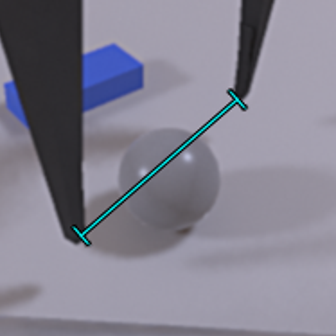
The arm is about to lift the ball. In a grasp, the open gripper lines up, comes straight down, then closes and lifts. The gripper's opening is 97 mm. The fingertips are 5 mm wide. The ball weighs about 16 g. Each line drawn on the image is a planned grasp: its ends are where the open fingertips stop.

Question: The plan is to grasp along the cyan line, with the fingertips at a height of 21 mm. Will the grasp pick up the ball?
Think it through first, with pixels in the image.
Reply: Open fingertips: (81, 235) and (237, 99)
Way in: clear.
The fingers overlap it by 16 mm from their tips.
Width at the pads: 35 mm
Once gripped, the pads press on it about 15° from head-on.
Weight: about 16 g
Center of mass: (169, 178), 5 mm horizontally from the middle of where it's gripped
The pads can hold that.
Answer: Yes.
